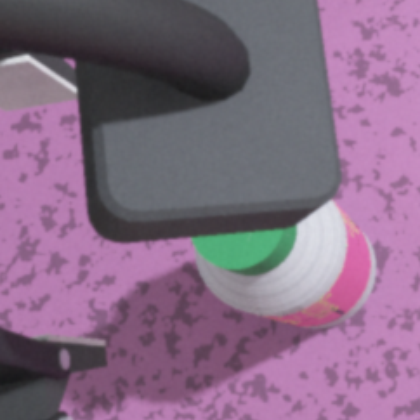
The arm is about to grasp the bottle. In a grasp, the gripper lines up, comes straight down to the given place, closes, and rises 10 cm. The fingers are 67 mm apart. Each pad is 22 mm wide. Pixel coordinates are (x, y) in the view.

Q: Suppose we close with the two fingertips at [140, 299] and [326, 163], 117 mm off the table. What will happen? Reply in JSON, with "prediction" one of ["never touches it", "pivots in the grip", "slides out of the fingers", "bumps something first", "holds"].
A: {"prediction": "holds"}
